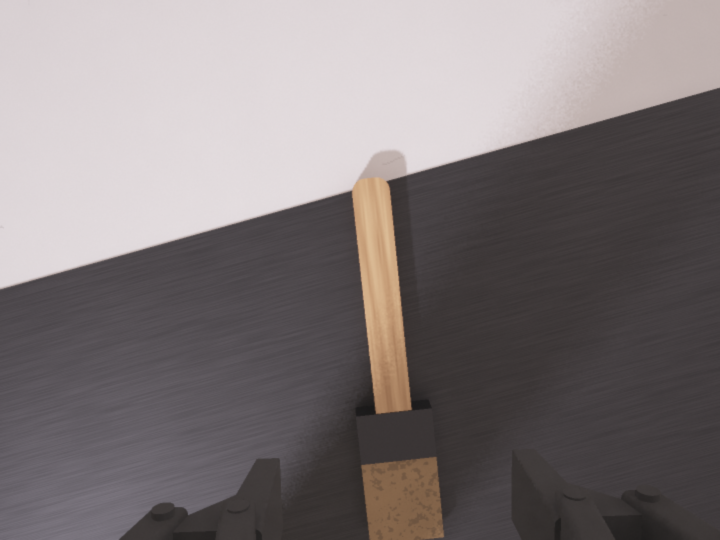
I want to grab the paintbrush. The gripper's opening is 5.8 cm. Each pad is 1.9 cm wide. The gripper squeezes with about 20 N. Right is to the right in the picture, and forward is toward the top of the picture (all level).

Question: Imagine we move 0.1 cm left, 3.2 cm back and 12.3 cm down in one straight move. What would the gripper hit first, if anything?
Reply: Nothing

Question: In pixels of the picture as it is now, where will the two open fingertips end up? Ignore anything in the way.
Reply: (309, 423) and (433, 418)
